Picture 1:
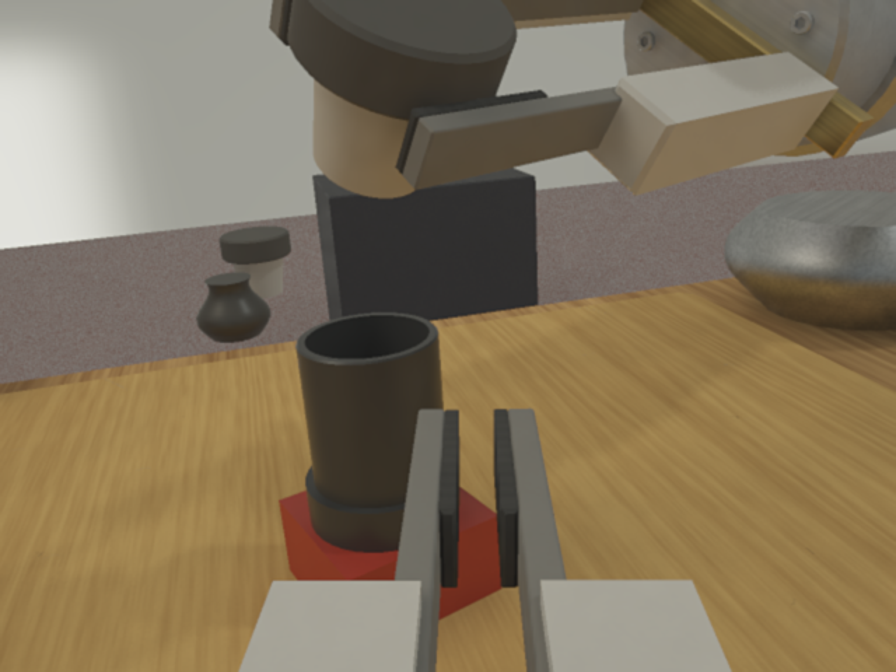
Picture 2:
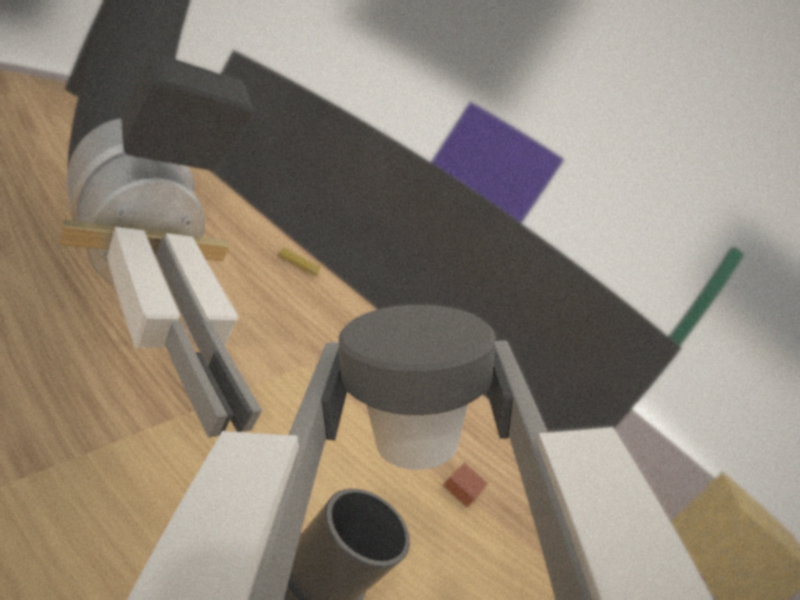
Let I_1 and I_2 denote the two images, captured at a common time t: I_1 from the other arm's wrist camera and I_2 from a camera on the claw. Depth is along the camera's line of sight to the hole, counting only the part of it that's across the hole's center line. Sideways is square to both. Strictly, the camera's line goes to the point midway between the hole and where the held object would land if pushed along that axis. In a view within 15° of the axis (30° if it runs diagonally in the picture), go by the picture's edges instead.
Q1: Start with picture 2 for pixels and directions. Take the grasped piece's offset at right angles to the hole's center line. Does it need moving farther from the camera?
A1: Yes.
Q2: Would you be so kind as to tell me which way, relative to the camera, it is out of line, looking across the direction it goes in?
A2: Toward the camera
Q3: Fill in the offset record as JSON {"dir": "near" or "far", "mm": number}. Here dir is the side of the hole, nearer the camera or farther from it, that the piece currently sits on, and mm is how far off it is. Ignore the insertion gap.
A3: {"dir": "near", "mm": 3}
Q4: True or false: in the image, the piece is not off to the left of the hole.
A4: False
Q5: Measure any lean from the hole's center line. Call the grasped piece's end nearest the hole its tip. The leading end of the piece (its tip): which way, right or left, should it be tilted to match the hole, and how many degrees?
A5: Left, 30.0°
